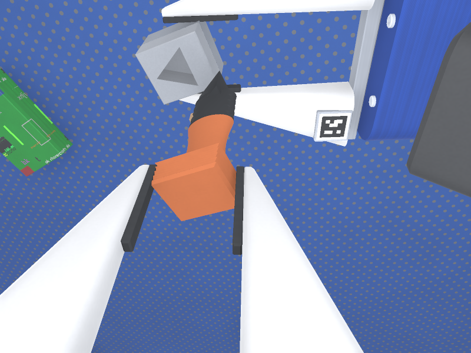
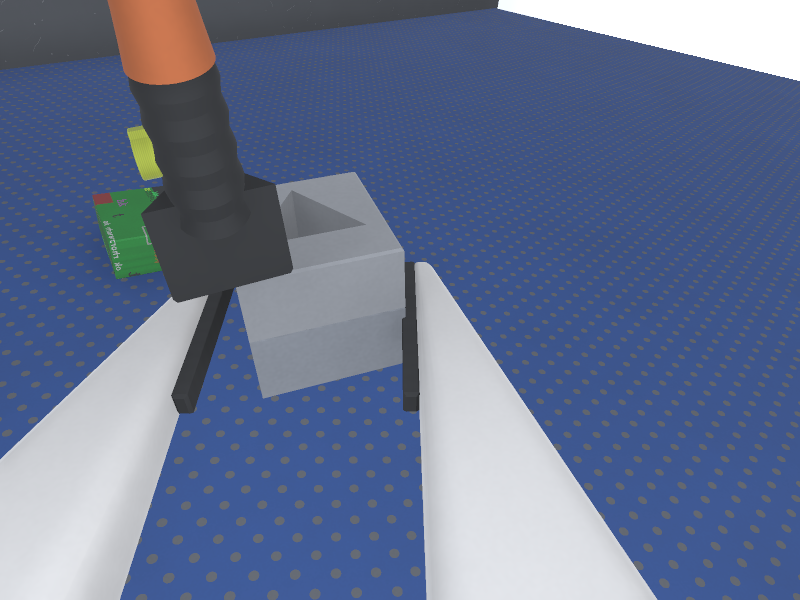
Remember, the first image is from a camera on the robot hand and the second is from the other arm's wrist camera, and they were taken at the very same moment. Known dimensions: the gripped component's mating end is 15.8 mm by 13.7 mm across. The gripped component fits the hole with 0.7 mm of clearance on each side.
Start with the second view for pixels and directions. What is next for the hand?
Swing the gripped component's tail end 2° right, pivoting on its tip. Turn it 3° clockwise, as seen from its tail end. Move the gripped component 11.8 mm right and 14.2 mm to the far side. Then push it straight in.
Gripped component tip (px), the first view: (218, 88)
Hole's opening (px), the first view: (178, 71)
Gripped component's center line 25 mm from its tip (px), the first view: (211, 122)
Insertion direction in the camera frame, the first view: [0.05, -0.66, 0.75]
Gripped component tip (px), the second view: (231, 270)
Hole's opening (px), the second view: (303, 219)
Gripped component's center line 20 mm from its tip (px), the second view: (190, 131)
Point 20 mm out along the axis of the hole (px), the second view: (286, 96)
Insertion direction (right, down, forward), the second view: [0.02, 0.78, 0.62]
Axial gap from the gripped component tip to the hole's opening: 1.9 mm
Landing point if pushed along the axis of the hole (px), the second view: (233, 281)
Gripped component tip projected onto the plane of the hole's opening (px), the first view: (218, 87)
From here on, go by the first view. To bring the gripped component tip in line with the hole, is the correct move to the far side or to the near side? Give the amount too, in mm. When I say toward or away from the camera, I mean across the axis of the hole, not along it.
1.0 mm to the near side
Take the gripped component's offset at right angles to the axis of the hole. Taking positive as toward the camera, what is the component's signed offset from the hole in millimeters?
-1.0 mm
